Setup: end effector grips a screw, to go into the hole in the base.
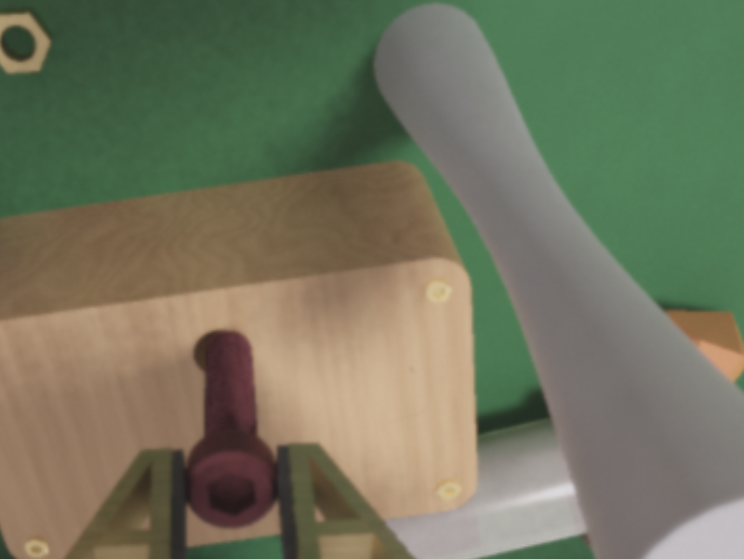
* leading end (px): [229, 350]
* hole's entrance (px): [220, 353]
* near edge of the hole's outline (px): [220, 329]
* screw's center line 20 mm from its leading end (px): [230, 411]
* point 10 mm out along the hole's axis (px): [221, 385]
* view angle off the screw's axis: 27 deg
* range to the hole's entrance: 18.0 cm
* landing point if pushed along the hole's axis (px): [228, 345]
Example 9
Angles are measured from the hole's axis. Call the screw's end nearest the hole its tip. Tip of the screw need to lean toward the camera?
Yes
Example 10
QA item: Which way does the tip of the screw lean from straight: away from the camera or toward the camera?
The tip leans 4° away from the camera.
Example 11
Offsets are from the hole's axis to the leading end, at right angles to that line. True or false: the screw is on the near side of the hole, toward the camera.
True
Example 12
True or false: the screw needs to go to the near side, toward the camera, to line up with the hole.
False
